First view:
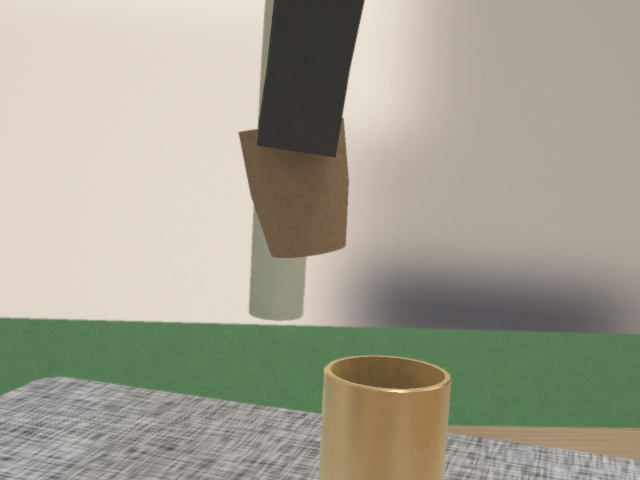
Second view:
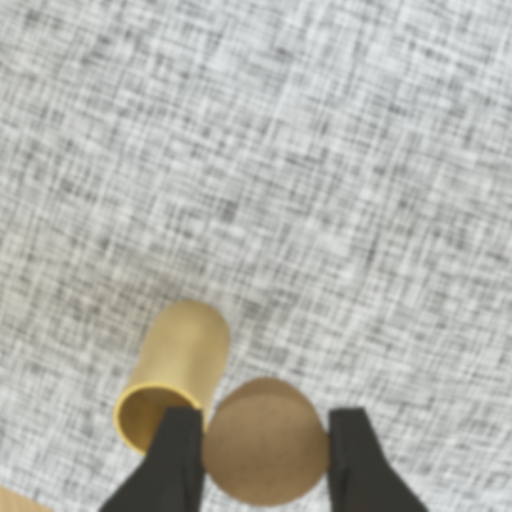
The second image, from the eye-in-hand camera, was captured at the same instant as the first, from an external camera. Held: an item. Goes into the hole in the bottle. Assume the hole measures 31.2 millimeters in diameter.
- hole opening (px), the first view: (387, 371)
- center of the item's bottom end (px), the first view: (308, 250)
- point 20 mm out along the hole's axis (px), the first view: (392, 299)
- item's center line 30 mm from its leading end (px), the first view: (295, 153)
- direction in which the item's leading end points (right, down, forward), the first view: [0.13, 0.98, 0.15]
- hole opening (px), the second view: (159, 422)
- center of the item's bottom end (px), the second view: (266, 410)
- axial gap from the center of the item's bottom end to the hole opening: 26.8 mm
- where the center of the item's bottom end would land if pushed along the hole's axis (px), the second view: (267, 376)
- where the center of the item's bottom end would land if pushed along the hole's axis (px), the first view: (304, 334)
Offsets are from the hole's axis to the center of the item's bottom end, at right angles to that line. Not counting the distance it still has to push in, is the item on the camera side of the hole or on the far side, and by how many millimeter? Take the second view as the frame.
On the camera side, 28.1 mm.
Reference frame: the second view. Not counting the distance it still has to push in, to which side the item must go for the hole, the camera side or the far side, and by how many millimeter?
To the far side, 28.1 mm.
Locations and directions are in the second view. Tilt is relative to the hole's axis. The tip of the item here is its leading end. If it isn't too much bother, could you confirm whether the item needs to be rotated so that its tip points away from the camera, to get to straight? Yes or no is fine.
No
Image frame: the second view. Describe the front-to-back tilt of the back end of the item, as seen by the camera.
Leaning toward the camera
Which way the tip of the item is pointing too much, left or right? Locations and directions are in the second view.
It points too much to the right.
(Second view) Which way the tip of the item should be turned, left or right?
It should be turned to the left.
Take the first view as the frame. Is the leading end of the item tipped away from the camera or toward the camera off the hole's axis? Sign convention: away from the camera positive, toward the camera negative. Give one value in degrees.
1
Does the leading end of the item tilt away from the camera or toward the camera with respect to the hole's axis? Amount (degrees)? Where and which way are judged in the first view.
away, 1 degree
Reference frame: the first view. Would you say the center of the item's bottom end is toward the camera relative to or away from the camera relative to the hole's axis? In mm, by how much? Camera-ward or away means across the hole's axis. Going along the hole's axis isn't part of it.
away, 36.6 mm
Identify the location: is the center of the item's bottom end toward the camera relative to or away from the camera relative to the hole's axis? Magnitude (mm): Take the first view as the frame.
away, 36.6 mm
